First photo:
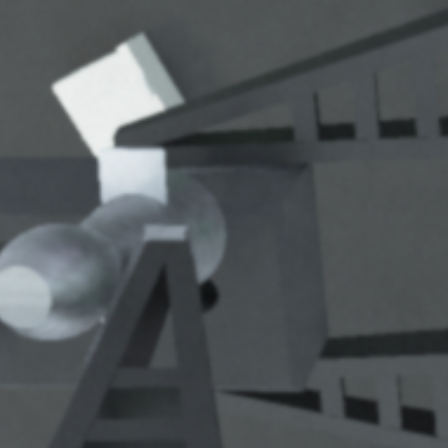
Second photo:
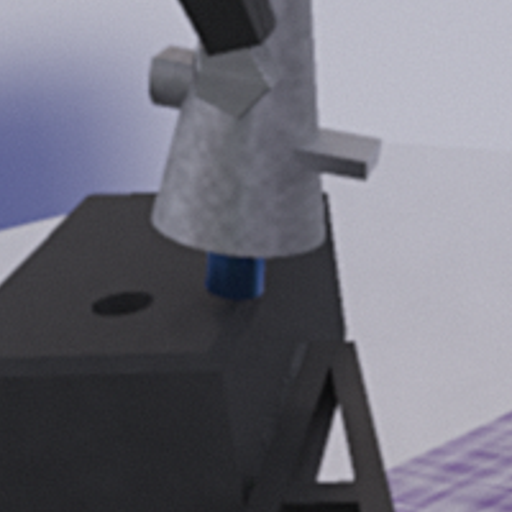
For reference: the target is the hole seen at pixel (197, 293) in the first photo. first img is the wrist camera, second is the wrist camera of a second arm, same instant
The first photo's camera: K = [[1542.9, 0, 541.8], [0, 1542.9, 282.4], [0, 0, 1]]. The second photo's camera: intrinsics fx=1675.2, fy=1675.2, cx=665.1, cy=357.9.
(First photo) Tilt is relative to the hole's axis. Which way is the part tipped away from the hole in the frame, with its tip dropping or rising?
dropping
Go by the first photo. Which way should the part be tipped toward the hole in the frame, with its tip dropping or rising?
rising
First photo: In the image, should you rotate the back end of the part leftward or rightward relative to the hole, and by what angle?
Rightward, 4°
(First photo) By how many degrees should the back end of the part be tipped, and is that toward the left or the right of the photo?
4°, toward the right.
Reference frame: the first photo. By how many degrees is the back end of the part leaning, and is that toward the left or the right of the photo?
4°, toward the left.
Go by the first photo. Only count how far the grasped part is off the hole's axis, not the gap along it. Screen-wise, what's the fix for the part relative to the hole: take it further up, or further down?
Take it further down on the screen.
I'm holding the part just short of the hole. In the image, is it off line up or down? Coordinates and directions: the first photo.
up
